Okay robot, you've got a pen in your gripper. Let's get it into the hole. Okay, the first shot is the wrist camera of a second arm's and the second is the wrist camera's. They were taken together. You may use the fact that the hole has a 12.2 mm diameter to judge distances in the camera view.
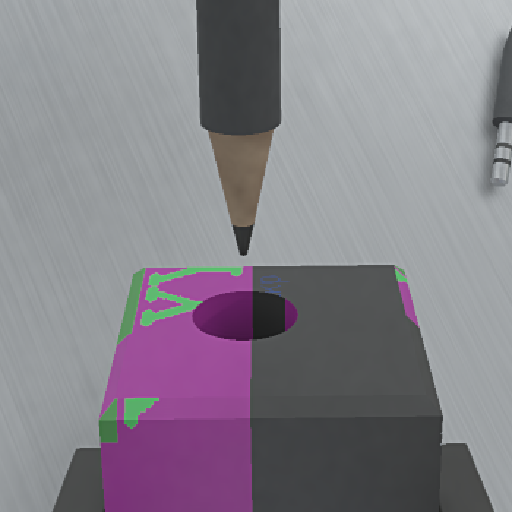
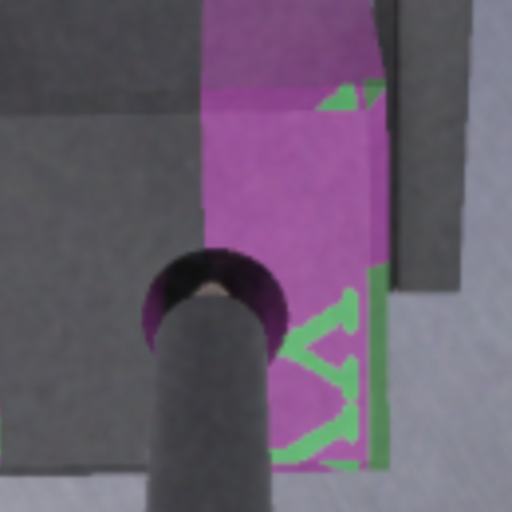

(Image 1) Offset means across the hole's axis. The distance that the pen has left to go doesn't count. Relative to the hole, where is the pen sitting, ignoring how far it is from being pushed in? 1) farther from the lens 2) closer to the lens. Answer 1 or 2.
2
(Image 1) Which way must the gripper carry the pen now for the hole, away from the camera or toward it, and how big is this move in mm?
Away from the camera, 6 mm.
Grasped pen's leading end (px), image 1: (243, 254)
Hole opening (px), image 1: (245, 314)
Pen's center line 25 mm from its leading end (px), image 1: (238, 23)
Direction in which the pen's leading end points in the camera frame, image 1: [0.01, 0.94, 0.34]
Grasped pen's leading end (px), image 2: (211, 284)
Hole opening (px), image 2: (215, 318)
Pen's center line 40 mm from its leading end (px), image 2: (209, 472)
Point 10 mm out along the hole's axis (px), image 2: (214, 358)
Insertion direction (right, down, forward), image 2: [0.02, -0.26, 0.96]
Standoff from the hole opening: 11 mm
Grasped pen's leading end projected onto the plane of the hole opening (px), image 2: (212, 244)
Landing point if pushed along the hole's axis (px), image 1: (245, 342)
